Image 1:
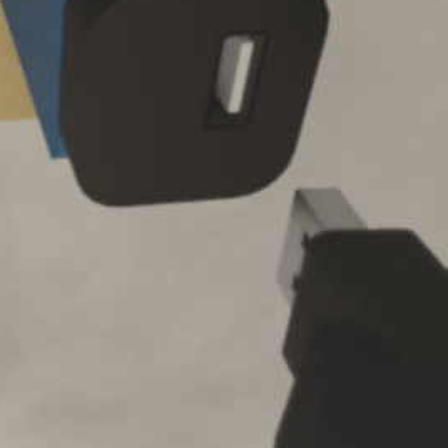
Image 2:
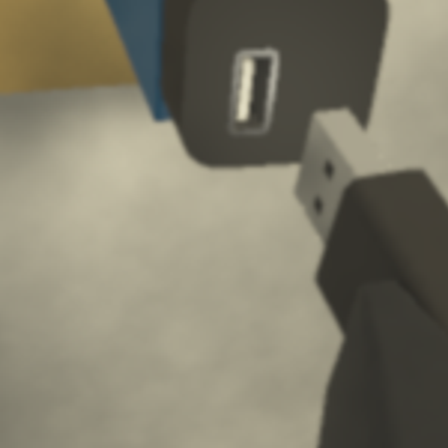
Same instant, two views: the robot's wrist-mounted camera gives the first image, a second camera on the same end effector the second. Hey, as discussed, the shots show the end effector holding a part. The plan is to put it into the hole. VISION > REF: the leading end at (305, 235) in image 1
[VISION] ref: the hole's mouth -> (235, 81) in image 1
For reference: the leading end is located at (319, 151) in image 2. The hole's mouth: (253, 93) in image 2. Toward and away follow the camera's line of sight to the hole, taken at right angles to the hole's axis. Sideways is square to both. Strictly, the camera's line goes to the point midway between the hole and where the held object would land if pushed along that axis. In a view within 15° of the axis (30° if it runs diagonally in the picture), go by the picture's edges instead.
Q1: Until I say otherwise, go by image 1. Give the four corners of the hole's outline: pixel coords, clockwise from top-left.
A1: (225, 37), (264, 34), (245, 123), (208, 126)

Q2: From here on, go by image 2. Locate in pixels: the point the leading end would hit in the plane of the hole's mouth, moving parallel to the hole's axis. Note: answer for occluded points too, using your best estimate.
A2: (254, 53)

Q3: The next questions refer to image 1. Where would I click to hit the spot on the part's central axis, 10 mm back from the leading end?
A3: (337, 285)

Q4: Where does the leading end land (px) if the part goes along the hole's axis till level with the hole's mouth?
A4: (230, 125)

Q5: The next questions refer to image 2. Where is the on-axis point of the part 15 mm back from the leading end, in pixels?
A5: (379, 246)

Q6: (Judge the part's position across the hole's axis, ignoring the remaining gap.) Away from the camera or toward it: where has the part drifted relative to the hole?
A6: Toward it

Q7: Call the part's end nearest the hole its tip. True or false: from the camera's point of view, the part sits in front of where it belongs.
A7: True

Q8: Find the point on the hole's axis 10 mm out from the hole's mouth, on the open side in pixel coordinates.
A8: (275, 130)

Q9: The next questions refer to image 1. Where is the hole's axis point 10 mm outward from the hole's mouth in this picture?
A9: (264, 119)

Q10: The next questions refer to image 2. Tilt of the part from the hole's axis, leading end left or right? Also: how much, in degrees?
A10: 1° left

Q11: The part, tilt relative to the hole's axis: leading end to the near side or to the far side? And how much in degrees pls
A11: 9° to the near side

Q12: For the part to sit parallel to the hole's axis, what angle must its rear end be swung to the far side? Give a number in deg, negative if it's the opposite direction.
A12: -9

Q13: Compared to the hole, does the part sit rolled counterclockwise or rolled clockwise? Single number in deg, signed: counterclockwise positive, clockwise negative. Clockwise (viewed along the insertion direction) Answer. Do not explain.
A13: 0

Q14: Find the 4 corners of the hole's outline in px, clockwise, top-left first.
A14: (240, 55), (273, 54), (263, 129), (232, 131)

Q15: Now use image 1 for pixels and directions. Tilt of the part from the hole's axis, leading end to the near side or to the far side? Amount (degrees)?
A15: 9° to the far side

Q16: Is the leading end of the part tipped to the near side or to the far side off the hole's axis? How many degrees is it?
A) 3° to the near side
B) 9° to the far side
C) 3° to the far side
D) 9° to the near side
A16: B
